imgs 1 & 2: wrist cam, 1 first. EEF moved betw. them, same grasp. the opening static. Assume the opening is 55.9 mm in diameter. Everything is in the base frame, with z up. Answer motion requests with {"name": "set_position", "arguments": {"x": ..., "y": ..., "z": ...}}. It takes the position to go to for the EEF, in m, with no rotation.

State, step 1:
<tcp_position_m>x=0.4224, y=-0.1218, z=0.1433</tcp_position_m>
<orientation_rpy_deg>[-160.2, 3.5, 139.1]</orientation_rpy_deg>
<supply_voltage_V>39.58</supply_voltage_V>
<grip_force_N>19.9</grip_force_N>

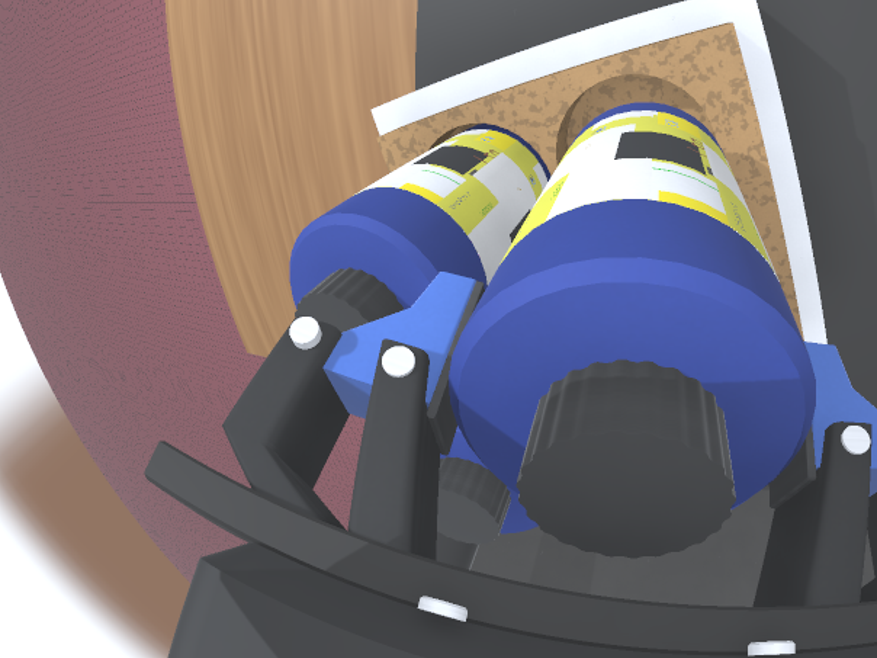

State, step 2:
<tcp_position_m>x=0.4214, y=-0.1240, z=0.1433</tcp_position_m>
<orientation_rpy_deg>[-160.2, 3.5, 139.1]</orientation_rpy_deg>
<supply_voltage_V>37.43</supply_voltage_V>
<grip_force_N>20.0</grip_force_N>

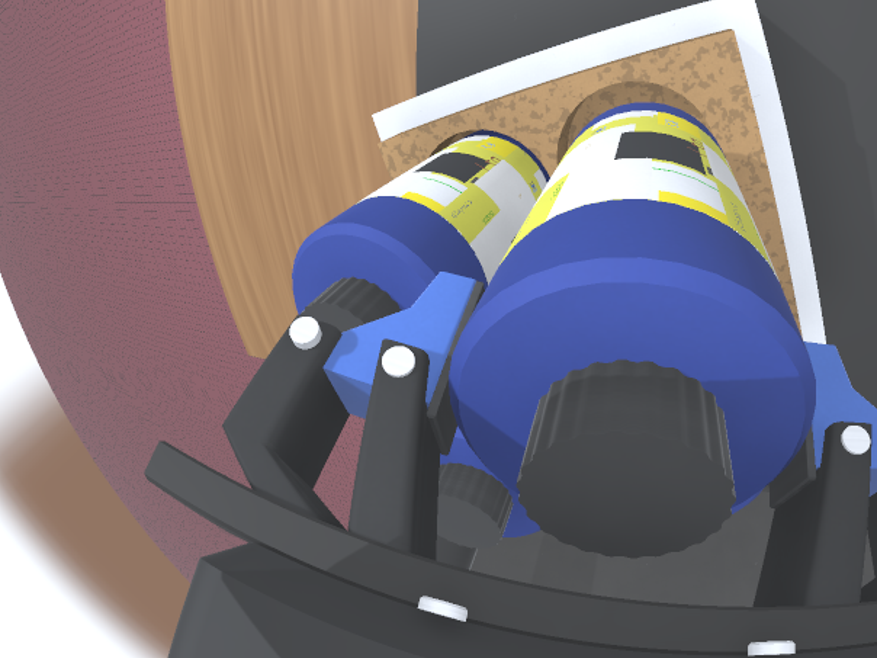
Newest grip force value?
20.0 N
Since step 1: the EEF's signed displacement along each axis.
x=-0.0010, y=-0.0022, z=0.0000
